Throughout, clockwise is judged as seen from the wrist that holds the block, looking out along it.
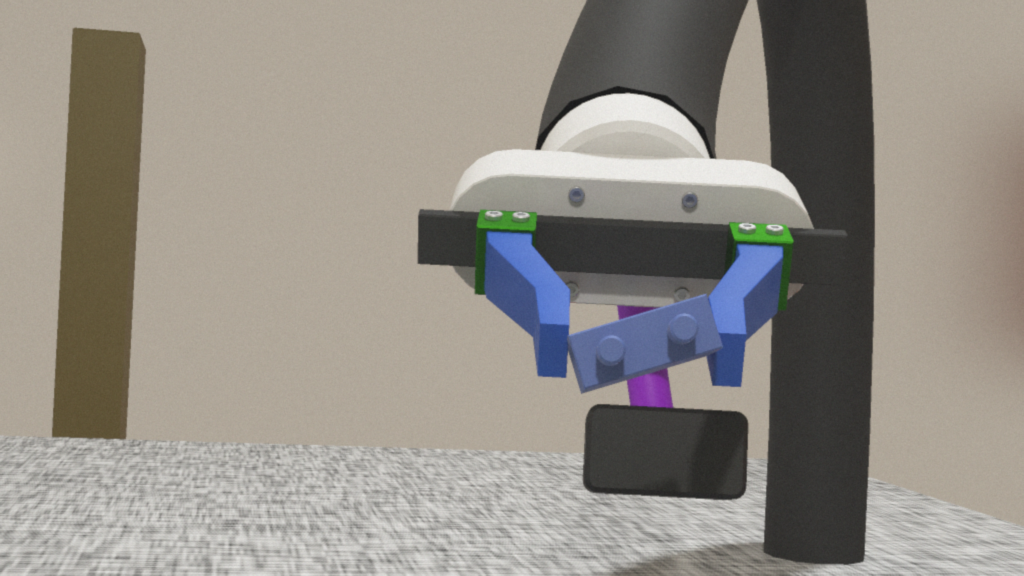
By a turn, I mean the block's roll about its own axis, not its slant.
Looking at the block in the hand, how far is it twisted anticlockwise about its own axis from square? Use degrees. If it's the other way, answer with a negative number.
-20
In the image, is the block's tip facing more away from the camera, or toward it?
Toward
